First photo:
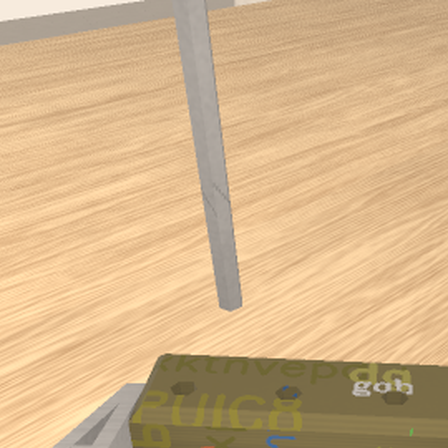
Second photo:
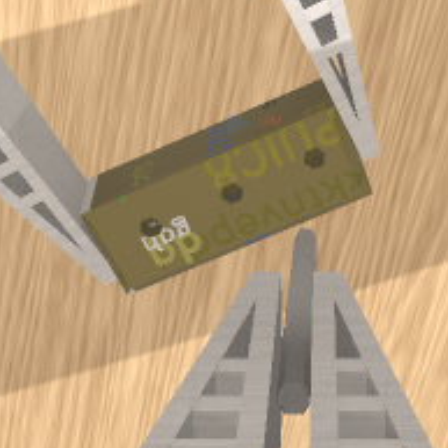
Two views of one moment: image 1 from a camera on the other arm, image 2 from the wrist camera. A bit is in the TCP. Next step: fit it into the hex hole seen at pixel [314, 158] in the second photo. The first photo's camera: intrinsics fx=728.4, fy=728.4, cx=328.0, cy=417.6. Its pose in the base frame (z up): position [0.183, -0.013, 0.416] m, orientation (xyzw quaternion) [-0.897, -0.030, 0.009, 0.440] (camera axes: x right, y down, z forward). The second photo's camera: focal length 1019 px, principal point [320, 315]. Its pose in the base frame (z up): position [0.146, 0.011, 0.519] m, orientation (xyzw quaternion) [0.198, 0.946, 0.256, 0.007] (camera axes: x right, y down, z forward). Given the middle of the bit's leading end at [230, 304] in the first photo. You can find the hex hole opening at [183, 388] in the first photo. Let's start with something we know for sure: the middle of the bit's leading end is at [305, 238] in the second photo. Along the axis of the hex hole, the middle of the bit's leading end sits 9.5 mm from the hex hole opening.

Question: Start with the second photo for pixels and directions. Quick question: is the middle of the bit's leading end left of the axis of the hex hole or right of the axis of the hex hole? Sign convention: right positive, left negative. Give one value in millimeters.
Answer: -4.3
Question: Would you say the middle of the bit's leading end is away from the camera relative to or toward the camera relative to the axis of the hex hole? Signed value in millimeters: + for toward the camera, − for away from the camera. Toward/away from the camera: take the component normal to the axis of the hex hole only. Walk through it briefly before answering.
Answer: The second photo: tip at [305, 238], hex hole at [314, 158]
The first photo: tip at [230, 304], hex hole at [183, 388]
Let g be the gap along the axis, d the offset away from the second photo's camera, and s the offset to the right in the second photo
s ≈ -4.3 mm
In the second photo it looks 12.6 mm out along the axis: 0.37 g + 0.93 d + 0.03 s = 12.6
In the first photo it looks 11.6 mm out along the axis: 0.83 g + 0.49 d + 0.26 s = 11.6
Solving: g = 9.5 mm, d = 9.9 mm
=> -9.9
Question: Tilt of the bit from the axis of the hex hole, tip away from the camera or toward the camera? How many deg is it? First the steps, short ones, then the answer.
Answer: If it were straight, the bit would be seen about 26° from end-on
It's seen about 13° from end-on
Its tail end leans 26 - 13 = 13° toward the camera, so its tip points away from the camera
=> 13° away
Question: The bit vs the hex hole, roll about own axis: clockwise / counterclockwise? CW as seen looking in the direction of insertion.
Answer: clockwise
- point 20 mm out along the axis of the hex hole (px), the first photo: [167, 262]
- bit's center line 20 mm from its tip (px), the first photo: [214, 186]
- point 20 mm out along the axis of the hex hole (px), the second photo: [326, 205]
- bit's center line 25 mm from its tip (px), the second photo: [302, 276]
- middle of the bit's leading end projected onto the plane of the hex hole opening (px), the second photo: [301, 214]
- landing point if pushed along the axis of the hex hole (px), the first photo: [235, 358]
